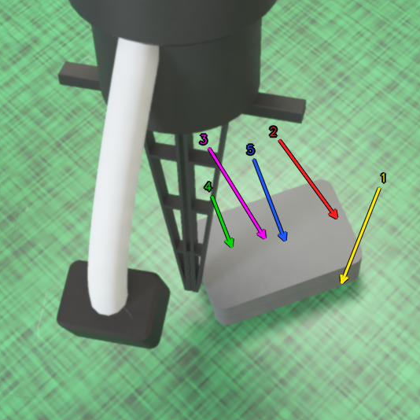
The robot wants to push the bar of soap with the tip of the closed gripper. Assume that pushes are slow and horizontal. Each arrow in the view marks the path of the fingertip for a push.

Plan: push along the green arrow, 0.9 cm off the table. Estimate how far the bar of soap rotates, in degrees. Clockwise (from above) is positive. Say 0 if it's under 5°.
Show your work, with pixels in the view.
The push goes from (212, 196) to (231, 246).
In the view, it goes mostly down.
The center of mass is at (274, 251).
The push's line passes left of the center of mass.
Pushing down, left of the center of mass, turns it counterclockwise.
Answer: -16
